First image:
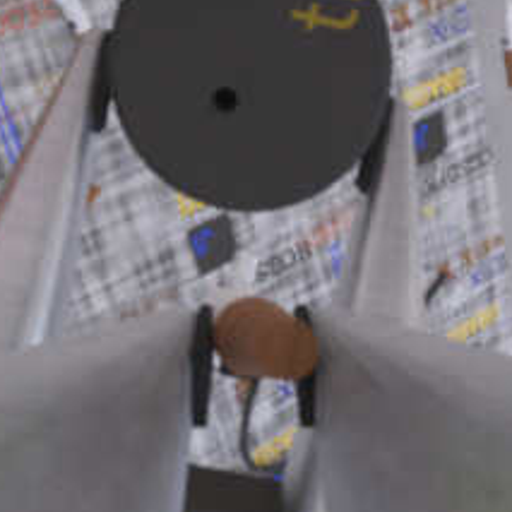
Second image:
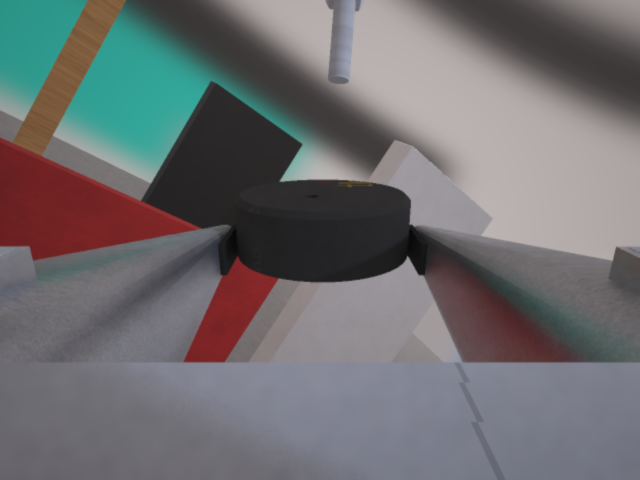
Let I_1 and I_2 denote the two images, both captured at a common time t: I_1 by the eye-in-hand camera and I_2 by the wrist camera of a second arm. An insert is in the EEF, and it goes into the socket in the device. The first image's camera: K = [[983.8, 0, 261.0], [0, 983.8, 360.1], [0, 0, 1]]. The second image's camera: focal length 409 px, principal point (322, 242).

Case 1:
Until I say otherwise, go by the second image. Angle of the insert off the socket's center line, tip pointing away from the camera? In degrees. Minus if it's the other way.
-16

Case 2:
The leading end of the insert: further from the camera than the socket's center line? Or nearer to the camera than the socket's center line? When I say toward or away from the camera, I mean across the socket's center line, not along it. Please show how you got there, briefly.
Tip at (338, 80), socket at (310, 196)
Gap along the axis ≈ 25.6 mm
Pushed straight in, it lands at (337, 228)
Its miss has a component of 30.9 px nearer to the camera
Scale that way ≈ 1.05 px/mm
Offset = 30.9 / 1.05 = 29.4 mm
=> Nearer

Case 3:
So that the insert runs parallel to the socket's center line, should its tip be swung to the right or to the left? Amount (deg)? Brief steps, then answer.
Tip at (338, 80)
10 mm back along its center line: (343, 19)
If it were straight, that would be at (339, 13)
The difference has a component of 4.8 px to the right
At about 6.15 px/mm, that's 4.8 / 6.15 = 0.8 mm
Its tail end leans asin(0.8 / 10) = 5° that way, so its tip points to the left
=> Right, 5°
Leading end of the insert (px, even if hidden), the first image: (216, 323)
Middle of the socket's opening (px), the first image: (225, 100)
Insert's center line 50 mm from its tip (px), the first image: (267, 342)
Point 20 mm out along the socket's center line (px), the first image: (221, 111)
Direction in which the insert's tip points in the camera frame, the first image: [-0.14, -0.08, 0.99]
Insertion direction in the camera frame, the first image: [-0.01, -0.33, 0.94]
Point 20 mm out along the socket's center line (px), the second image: (310, 114)
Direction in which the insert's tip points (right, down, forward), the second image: [-0.08, 1.00, 0.03]
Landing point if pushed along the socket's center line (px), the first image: (222, 279)
